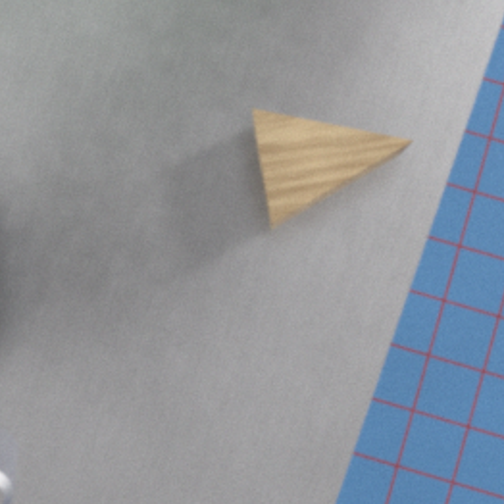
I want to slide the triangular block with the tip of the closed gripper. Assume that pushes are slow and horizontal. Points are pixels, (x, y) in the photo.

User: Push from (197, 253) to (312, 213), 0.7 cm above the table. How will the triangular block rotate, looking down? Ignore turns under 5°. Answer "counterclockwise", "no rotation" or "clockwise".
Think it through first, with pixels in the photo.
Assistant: In the photo, it goes mostly right.
The center of mass is at (310, 164). Projected to the push's height, it's at (308, 168).
The push's line passes below the center of mass.
Pushing right, below the center of mass, turns it counterclockwise.
Answer: counterclockwise
